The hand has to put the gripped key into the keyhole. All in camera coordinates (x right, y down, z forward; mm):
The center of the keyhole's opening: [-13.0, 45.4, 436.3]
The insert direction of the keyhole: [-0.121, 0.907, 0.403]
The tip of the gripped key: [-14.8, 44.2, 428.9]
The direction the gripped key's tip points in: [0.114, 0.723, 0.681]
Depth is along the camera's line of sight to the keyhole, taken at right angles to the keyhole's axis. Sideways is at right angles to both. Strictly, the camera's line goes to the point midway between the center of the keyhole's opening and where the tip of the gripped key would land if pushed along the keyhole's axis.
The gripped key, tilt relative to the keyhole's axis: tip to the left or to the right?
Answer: right
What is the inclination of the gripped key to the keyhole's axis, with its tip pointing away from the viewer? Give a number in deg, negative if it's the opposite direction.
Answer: 20
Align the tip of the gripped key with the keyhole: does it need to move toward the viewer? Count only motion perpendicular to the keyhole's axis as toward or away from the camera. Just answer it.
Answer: no
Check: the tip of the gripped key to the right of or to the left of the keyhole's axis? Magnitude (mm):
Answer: 2.0 mm left
